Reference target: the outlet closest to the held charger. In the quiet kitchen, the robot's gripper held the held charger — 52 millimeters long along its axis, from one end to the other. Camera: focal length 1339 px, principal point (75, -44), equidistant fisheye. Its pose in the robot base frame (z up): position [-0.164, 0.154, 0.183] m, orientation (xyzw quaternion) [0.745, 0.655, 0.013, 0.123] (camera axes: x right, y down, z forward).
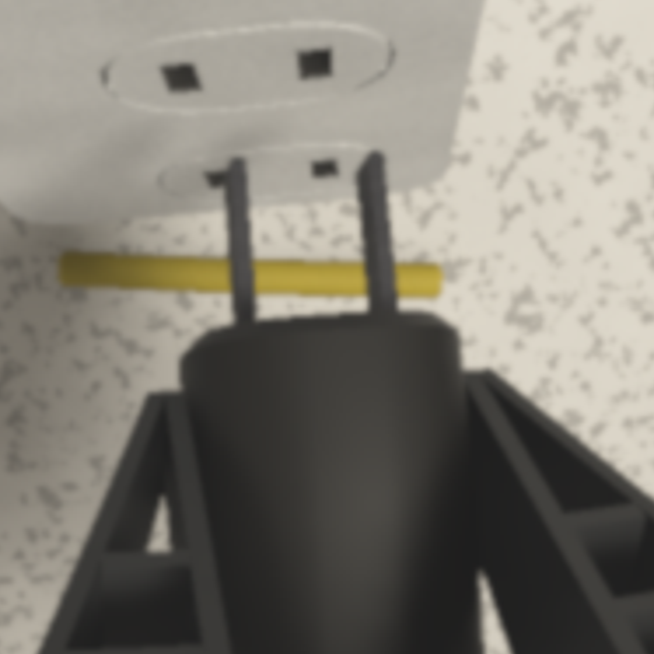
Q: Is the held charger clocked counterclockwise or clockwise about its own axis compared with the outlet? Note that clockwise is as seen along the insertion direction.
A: clockwise
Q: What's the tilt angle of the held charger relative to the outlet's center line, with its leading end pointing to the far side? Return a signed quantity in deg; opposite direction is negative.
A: 0
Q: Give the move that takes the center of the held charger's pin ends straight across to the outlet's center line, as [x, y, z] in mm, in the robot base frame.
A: [-1.0, -4.2, 1.3]
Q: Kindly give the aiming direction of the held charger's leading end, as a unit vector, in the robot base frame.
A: [-0.81, 0.00, -0.59]
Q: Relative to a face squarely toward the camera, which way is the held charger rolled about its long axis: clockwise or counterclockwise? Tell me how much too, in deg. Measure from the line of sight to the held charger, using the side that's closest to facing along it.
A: clockwise, 10°
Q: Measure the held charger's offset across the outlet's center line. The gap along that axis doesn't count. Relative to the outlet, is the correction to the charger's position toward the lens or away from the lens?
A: Toward the lens
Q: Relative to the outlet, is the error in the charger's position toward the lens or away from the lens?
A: Away from the lens
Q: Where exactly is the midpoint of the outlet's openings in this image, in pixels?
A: (248, 71)
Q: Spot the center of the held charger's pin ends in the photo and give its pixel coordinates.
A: (301, 163)
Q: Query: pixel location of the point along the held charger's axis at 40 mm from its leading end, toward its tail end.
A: (333, 599)
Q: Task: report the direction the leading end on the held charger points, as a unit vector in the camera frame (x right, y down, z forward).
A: [-0.03, -0.90, 0.42]
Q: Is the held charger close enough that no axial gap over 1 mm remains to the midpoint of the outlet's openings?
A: no
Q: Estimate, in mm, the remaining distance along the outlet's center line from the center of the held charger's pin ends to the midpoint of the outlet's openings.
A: 9 mm
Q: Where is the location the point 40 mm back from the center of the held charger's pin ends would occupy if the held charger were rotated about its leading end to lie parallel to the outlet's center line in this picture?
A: (333, 599)
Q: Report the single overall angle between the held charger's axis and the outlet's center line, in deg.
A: 0°
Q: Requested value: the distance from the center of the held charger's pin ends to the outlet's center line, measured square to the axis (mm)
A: 5 mm
